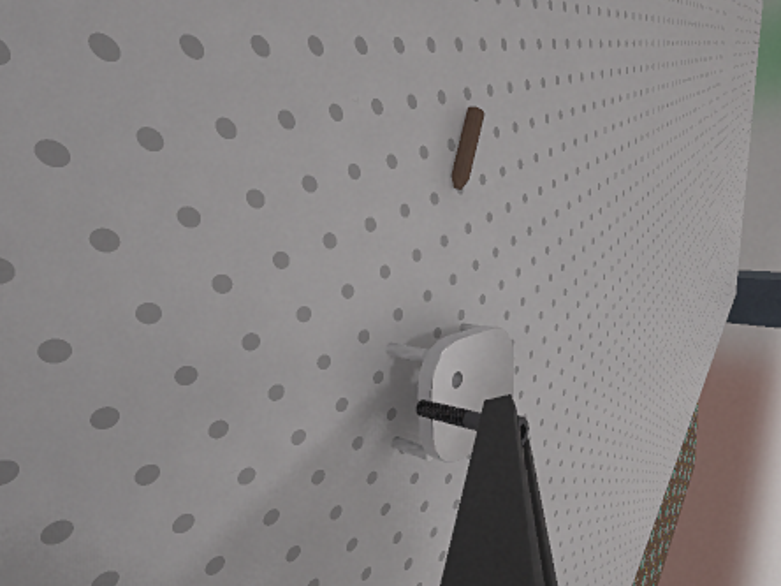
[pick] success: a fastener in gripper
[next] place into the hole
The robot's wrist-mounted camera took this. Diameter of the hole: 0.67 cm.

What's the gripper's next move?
Tilt the fastener's rear end 4° away from the viewer, pivoting on its tip. Move the fastener 13 mm toward the top of the picture and 16 mm away from the viewer. Then guide it straight in.
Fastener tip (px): [421, 407]
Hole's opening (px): [457, 380]
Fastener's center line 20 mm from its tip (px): [465, 418]
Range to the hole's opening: 17.1 cm
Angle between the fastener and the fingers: 57°
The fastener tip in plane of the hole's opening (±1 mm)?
Yes
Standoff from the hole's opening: 1 mm
